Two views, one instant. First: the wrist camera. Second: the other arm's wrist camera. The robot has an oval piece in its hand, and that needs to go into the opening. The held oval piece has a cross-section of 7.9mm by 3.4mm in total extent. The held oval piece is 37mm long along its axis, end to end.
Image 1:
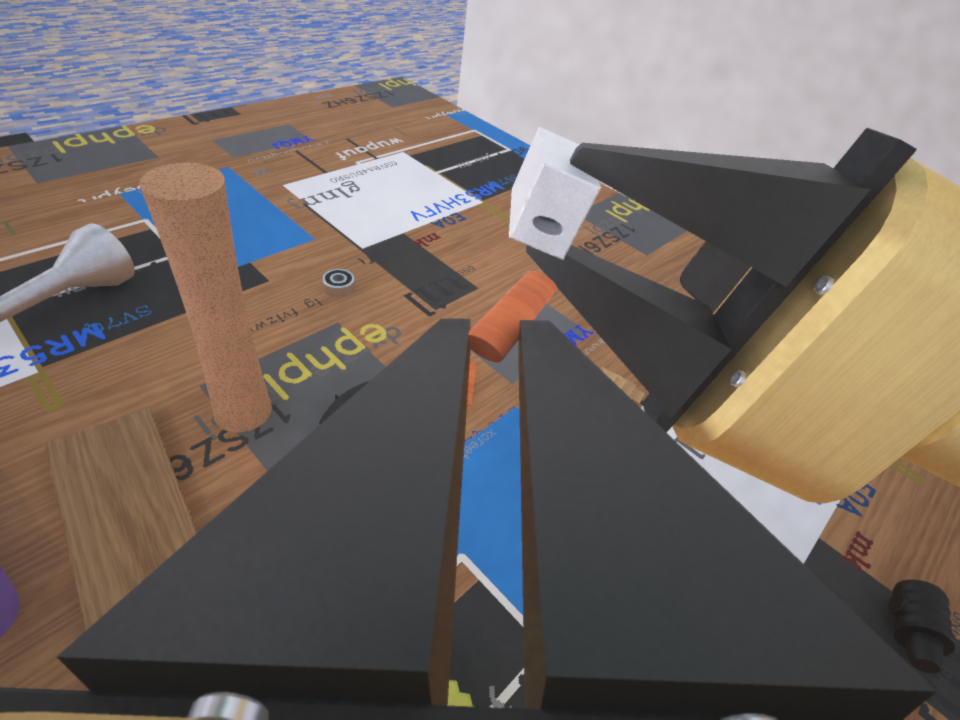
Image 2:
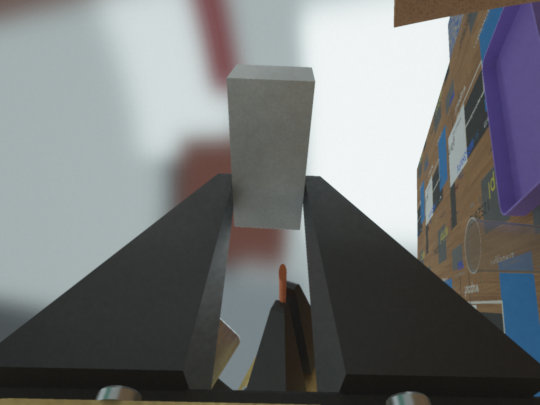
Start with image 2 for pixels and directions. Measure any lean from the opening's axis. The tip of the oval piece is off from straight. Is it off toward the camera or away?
toward
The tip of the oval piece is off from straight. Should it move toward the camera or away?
away
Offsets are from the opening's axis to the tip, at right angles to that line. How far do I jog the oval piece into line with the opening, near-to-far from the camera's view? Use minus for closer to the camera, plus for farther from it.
-1.4 mm
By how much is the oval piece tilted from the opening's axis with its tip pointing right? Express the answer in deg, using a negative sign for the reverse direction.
-2
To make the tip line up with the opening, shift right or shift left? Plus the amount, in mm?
Left, 2.8 mm
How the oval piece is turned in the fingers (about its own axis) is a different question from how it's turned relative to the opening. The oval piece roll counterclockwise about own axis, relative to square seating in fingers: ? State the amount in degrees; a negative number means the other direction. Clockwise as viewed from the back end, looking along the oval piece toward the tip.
-24
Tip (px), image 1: [541, 281]
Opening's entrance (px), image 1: [547, 226]
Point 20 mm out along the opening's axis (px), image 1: [550, 254]
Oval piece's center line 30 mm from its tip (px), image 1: [497, 332]
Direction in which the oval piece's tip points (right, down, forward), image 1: [0.37, -0.43, 0.82]
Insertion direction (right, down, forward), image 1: [0.07, -0.54, 0.84]
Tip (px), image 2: [282, 272]
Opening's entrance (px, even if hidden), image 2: [278, 215]
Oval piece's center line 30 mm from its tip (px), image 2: [282, 297]
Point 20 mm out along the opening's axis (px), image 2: [276, 255]
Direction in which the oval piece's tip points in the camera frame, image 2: [-0.03, -0.60, -0.80]
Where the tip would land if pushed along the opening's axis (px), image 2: [286, 213]
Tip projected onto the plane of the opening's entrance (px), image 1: [538, 233]
